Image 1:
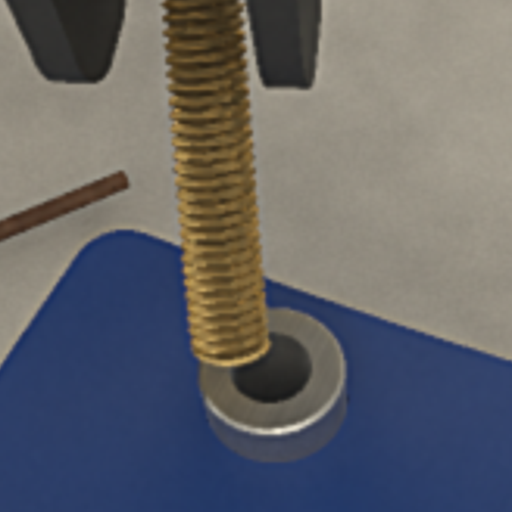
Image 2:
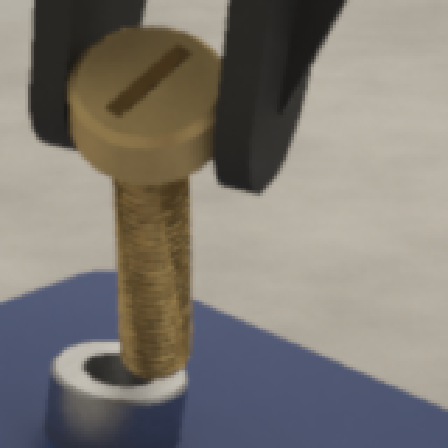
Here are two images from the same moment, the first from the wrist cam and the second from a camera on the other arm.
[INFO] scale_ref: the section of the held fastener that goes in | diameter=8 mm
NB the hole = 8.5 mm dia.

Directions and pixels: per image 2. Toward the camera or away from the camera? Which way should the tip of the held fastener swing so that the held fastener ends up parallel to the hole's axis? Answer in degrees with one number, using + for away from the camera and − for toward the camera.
-33
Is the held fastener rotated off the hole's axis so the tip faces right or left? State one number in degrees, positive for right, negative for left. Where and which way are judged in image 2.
6
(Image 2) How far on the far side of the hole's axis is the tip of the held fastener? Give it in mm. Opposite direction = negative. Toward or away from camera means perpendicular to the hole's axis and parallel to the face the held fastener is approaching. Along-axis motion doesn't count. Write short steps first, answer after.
Image 2: tip at [156, 350], hole at [120, 369]
Image 1: tip at [230, 349], hole at [270, 367]
Let g be the gap along the axis, d the offset away from image 2's camera, and s the offset to the right in image 2
s ≈ 3.6 mm
In image 2 it looks 2.5 mm out along the axis: 0.9 g + 0.43 d = 2.5
In image 1 it looks 2.4 mm out along the axis: 0.5 g - 0.87 d - 0.04 s = 2.4
Solving: g = 3.3 mm, d = -1.0 mm
=> -1.0
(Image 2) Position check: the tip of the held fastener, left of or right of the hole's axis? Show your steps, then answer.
Tip at [156, 350], hole at [120, 369]
Gap along the axis ≈ 3.3 mm
Pushed straight in, it lands at [152, 378]
Its miss has a component of 32.7 px right
Scale that way ≈ 9.11 px/mm
Offset = 32.7 / 9.11 = 3.6 mm
=> right
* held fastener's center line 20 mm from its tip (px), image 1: [214, 161]
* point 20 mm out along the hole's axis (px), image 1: [252, 258]
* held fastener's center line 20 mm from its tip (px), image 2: [153, 242]
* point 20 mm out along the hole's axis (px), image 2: [144, 199]
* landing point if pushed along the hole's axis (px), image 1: [234, 364]
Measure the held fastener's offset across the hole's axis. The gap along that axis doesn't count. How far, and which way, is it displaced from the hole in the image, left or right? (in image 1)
3.6 mm left
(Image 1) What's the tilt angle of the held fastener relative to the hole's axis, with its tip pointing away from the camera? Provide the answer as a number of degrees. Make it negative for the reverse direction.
-33
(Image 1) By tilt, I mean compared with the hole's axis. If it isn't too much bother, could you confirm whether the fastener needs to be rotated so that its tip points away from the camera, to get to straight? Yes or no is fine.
Yes
